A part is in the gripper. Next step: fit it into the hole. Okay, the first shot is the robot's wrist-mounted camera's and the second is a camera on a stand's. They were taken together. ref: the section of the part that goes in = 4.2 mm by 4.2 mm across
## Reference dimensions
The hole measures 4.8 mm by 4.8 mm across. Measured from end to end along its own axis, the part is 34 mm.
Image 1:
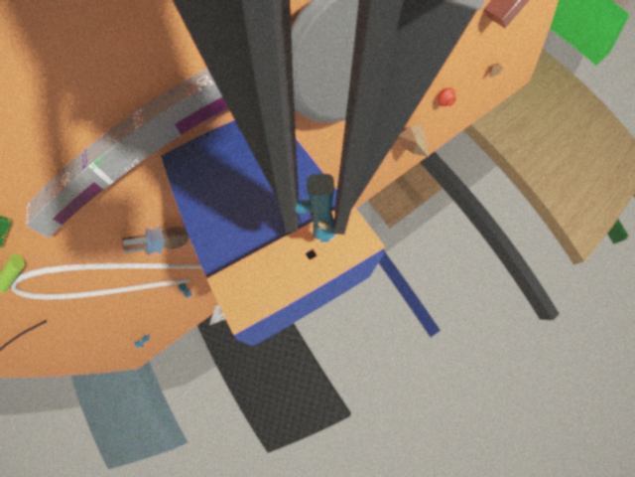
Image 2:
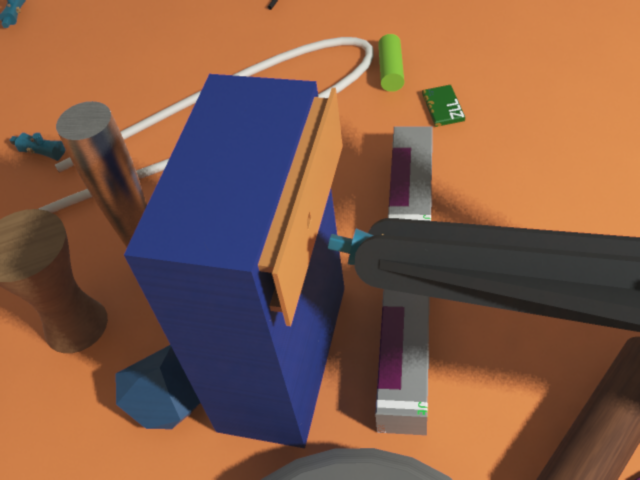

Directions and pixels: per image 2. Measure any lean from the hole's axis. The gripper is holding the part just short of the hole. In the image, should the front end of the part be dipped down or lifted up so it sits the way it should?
down
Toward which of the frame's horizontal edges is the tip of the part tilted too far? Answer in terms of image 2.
Toward the top edge
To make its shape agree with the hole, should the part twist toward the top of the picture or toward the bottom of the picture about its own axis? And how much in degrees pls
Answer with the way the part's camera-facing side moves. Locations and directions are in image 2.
30 deg down
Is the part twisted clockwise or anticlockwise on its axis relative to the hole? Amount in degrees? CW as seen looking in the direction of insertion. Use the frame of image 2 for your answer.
30 deg clockwise
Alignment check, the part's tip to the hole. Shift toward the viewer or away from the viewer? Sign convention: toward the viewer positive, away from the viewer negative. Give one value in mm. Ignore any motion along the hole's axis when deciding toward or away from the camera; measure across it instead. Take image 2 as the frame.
-4
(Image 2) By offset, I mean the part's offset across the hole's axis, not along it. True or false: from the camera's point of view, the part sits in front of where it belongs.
True
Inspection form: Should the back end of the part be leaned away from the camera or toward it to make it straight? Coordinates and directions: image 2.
The back end should be leaned 8° toward the camera.
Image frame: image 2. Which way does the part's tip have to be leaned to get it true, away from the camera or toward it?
Away
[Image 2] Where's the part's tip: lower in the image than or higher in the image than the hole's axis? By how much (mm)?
6 mm lower
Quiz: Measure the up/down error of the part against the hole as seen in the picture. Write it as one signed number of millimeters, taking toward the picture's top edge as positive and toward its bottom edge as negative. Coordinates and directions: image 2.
-6 mm
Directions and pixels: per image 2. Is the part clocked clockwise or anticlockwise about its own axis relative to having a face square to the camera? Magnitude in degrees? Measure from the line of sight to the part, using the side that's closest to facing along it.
Unclear from this view: somewhere between 4 deg clockwise and 32 deg anticlockwise. A closer look or another angle would help.
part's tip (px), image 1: x=325, y=238
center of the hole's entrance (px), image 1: x=310, y=254
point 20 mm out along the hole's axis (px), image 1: x=310, y=235
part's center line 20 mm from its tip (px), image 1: x=322, y=210
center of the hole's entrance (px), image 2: x=309, y=220
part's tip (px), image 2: x=329, y=241
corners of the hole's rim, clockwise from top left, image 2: x=309, y=210, x=311, y=219, x=308, y=230, x=306, y=221
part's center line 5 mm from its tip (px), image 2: x=344, y=244
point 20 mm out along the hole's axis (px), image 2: x=368, y=227
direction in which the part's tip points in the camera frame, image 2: [-0.97, -0.23, 0.07]
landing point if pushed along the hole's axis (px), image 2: x=303, y=238
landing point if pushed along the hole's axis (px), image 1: x=324, y=246
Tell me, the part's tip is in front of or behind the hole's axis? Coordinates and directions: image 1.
behind
